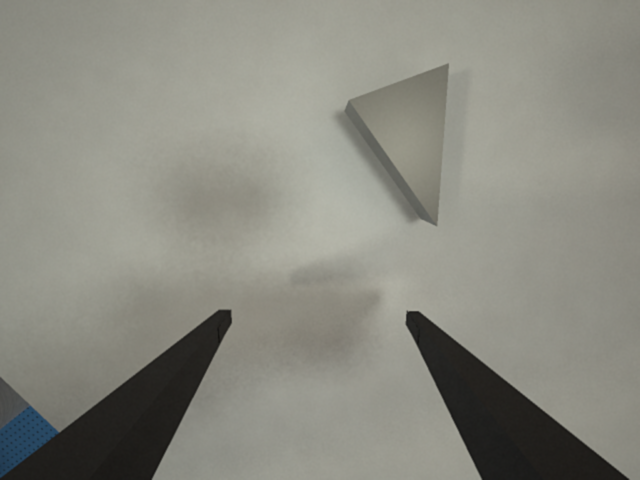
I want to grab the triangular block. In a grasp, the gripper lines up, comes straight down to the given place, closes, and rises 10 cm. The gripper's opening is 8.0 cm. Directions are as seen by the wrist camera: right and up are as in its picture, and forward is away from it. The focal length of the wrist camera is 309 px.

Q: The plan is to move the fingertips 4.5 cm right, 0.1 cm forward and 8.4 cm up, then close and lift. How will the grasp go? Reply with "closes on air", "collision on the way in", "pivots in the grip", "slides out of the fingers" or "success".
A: success

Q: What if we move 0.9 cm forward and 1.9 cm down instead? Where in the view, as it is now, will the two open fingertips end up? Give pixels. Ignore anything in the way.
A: (236, 351) and (401, 352)

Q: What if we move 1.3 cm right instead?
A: (260, 316) and (434, 318)
